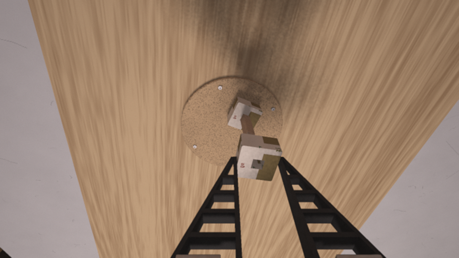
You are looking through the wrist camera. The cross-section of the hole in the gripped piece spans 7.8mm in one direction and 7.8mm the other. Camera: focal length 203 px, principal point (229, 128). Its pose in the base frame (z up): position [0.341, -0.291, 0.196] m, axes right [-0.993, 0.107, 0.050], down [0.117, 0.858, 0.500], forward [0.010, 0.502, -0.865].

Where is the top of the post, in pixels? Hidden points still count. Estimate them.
(249, 137)
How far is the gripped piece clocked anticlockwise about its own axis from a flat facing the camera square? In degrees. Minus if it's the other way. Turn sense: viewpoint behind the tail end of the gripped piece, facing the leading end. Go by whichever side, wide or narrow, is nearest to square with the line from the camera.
-22
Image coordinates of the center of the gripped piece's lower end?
(255, 150)
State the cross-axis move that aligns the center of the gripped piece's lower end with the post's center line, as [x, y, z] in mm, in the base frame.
[0.8, 3.7, 0.0]
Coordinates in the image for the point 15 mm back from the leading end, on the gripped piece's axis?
(257, 164)
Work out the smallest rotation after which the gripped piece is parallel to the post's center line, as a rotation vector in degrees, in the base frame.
[0, -3, 0]
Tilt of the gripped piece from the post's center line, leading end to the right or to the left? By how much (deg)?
Right, 3 degrees
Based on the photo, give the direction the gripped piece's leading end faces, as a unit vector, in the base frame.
[-0.05, 0.00, -1.00]
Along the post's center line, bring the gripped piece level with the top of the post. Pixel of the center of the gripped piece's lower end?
(250, 133)
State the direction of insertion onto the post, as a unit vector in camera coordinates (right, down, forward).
[-0.05, -0.50, 0.86]
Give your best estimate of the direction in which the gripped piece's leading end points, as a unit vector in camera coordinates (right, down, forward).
[0.00, -0.50, 0.87]
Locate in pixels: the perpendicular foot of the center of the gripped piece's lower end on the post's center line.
(254, 154)
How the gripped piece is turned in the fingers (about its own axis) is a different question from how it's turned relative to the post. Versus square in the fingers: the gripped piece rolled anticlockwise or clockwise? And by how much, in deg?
Clockwise, 10 degrees
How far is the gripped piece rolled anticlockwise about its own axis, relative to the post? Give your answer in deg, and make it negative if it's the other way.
14
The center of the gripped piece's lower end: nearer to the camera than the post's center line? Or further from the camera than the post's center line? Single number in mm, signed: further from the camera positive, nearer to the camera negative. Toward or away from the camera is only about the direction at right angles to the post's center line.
-3.5
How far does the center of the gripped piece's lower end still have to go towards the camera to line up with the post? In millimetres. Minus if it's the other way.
-3.5
